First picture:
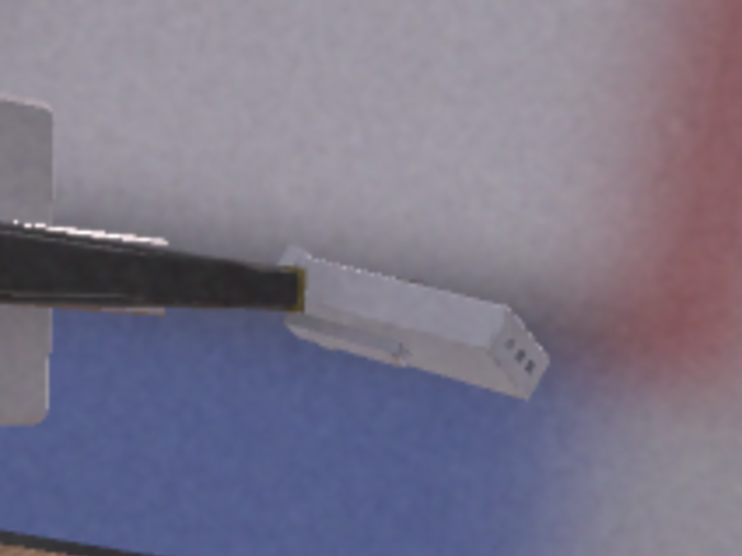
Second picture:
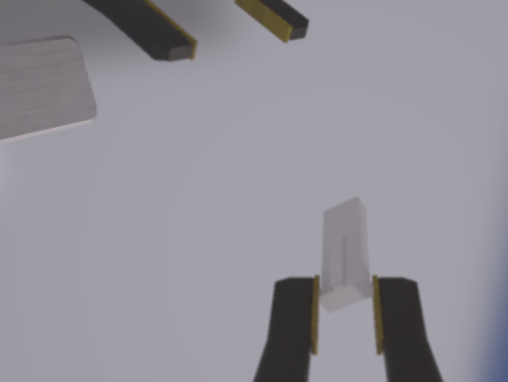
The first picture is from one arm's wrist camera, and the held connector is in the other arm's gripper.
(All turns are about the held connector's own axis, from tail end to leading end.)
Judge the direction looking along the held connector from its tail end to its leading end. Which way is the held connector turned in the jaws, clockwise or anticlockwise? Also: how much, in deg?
29° anticlockwise
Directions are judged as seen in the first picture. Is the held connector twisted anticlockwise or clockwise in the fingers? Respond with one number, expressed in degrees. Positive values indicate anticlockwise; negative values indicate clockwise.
-29
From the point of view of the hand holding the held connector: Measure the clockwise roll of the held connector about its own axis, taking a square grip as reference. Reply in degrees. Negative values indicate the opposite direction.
-29
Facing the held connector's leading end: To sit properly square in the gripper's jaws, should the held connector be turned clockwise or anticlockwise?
Anticlockwise
